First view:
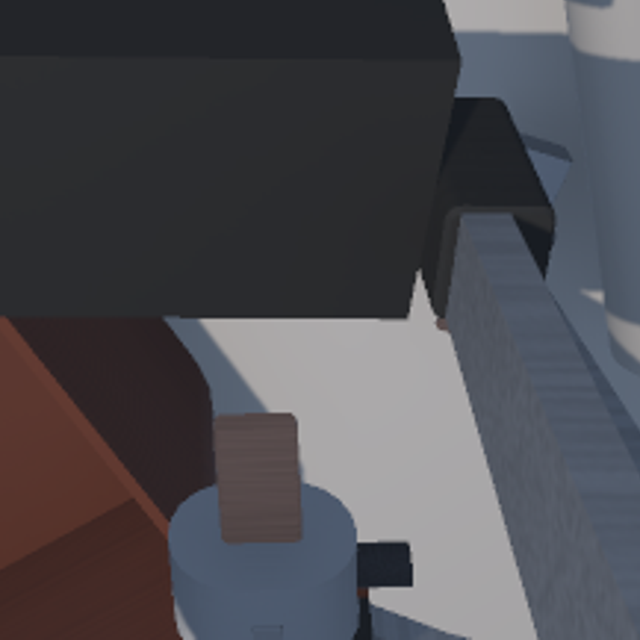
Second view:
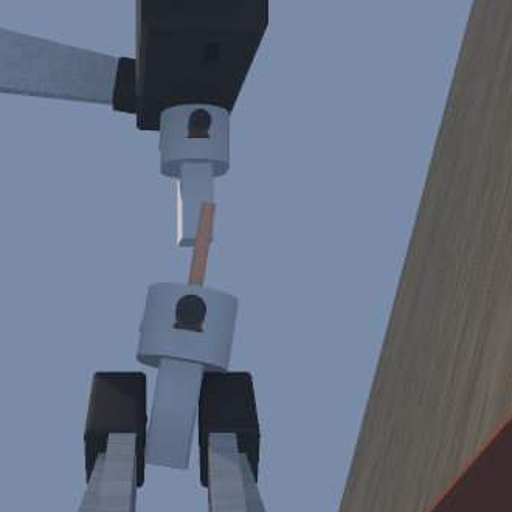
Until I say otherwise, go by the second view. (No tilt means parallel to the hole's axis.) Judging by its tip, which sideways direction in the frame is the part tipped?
Right

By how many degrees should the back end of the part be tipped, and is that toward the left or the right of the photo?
10°, toward the right.

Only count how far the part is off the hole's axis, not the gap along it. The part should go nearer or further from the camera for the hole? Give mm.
Further, 2.3 mm.

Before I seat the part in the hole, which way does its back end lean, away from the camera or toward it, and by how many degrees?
Toward the camera, by 8 degrees.

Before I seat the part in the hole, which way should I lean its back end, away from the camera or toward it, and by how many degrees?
Away from the camera, by 8 degrees.

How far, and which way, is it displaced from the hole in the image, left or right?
1.2 mm left

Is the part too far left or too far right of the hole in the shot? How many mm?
Left, 1.2 mm

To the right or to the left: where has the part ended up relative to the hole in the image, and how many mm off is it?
To the left, 1.2 mm
